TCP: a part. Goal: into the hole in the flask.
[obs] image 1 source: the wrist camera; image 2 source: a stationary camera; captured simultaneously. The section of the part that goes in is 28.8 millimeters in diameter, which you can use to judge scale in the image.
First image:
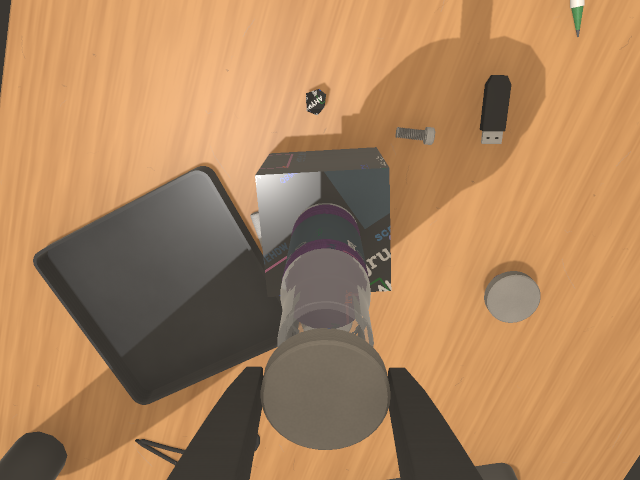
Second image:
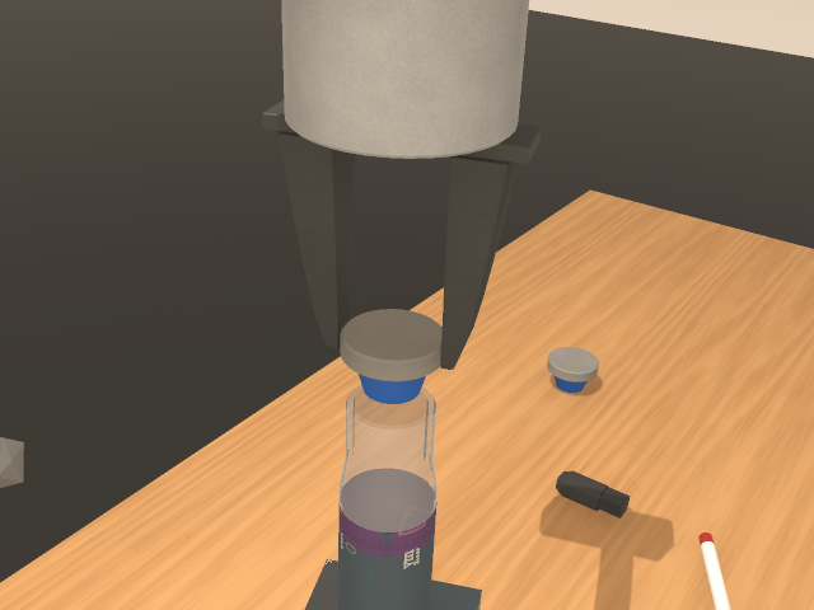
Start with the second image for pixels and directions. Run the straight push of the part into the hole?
Yes. It's lined up and straight, so slide it straight in.
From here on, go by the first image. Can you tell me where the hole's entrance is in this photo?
x=325, y=345
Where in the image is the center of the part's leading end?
x=325, y=356
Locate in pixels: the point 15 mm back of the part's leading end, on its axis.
x=325, y=380
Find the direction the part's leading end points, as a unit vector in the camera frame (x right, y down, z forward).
[0.01, -0.32, 0.95]
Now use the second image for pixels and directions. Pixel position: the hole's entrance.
x=391, y=403
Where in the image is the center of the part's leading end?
x=391, y=387
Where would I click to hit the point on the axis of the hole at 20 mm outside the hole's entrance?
x=392, y=360
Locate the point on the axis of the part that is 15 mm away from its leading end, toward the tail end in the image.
x=392, y=355
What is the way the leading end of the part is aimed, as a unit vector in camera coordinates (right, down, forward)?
[-0.04, 0.88, 0.48]
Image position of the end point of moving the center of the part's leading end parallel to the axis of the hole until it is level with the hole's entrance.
x=391, y=403
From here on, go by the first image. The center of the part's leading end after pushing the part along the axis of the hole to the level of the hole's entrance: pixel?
x=325, y=345
